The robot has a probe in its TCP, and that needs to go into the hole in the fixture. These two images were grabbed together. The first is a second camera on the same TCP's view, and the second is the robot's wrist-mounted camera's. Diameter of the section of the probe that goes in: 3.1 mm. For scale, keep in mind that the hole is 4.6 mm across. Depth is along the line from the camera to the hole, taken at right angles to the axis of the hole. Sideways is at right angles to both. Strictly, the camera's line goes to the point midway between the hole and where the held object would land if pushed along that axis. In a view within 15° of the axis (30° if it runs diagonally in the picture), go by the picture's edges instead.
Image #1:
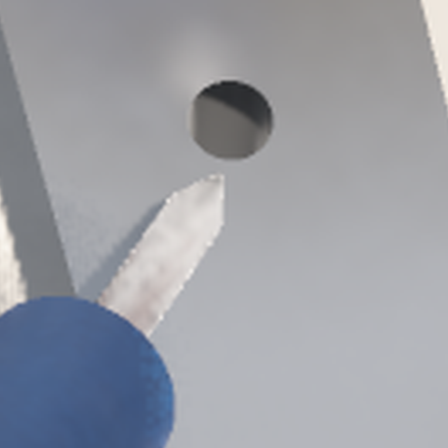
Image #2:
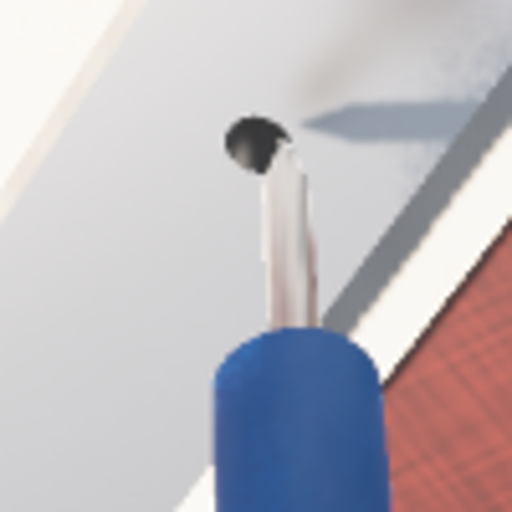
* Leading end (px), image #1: (220, 176)
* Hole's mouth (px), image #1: (230, 120)
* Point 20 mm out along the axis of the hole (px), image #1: (202, 274)
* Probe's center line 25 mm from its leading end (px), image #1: (61, 409)
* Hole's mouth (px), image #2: (258, 144)
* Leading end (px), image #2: (283, 142)
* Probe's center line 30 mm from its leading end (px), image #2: (301, 470)
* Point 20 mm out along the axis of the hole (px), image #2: (194, 324)
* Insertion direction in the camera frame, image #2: [0.06, -0.51, 0.86]
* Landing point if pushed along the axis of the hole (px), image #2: (288, 128)
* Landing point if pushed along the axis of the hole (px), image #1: (222, 164)
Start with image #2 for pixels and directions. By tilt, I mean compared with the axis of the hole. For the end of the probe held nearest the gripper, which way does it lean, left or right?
right
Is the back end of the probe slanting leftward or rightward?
It slants rightward.
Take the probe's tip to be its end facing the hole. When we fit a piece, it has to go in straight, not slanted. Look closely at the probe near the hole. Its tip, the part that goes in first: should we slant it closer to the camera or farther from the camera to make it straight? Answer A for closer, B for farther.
B
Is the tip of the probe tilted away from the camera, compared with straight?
No
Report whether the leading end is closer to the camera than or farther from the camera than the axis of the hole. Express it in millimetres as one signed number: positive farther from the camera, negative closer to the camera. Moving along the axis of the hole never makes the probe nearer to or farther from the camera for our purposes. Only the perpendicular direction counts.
-2.1
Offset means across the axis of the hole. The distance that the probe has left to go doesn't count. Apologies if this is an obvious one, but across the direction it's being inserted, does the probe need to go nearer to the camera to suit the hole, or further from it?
further
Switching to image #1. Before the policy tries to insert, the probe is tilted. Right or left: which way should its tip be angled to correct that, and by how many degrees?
Left, 12.4 degrees
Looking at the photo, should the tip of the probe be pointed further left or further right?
It should be pointed further left.
